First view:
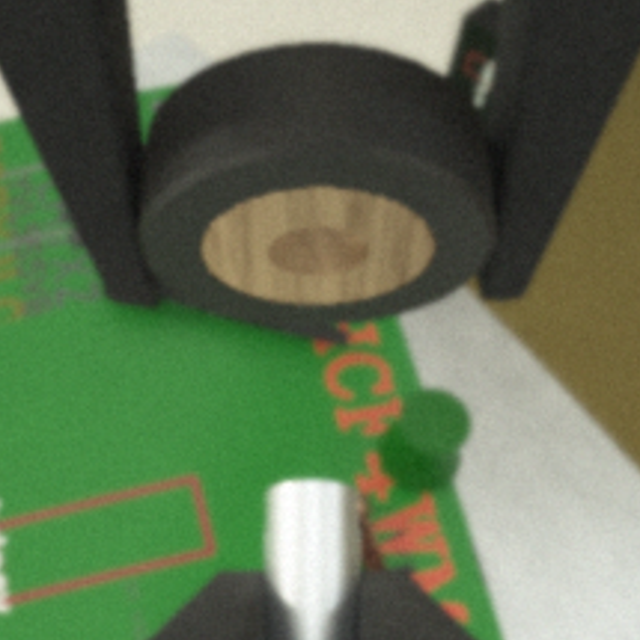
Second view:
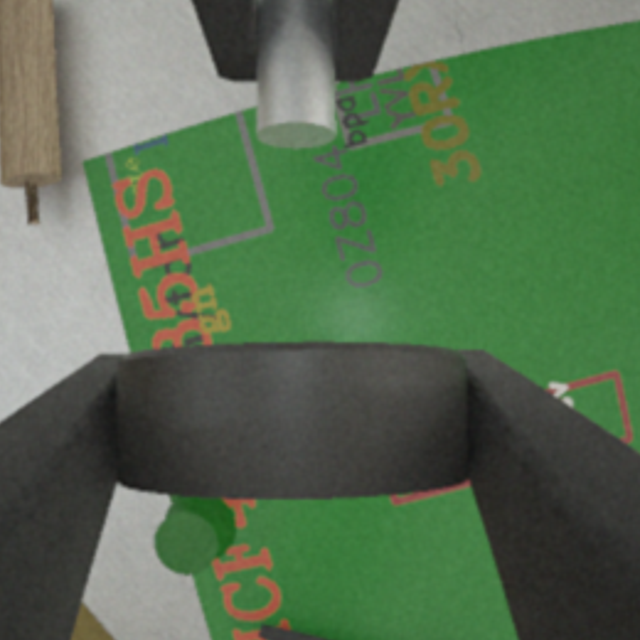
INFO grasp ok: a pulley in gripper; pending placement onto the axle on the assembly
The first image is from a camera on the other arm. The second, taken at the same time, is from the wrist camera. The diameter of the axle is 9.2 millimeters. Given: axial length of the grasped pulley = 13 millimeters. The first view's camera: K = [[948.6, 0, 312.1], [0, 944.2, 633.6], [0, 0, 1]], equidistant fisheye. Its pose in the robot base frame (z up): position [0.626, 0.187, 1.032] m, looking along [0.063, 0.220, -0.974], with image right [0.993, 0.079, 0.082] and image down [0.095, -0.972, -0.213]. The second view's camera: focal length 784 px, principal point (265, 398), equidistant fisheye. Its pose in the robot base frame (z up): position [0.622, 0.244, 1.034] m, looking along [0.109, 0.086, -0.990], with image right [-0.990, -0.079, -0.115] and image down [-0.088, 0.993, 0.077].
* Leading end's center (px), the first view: (318, 252)
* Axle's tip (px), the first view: (312, 494)
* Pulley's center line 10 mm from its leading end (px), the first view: (316, 177)
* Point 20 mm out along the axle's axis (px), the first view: (312, 314)
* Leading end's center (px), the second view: (291, 355)
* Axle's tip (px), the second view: (296, 135)
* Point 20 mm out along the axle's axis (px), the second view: (296, 303)
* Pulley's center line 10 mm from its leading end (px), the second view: (292, 447)
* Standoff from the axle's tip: 26.1 mm
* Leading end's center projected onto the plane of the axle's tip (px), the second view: (291, 127)
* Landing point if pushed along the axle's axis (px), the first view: (318, 486)

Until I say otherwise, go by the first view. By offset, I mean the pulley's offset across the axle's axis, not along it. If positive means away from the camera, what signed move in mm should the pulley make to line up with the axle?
+2.9 mm

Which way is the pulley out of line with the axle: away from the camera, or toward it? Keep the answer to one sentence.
It is out of line toward the camera.
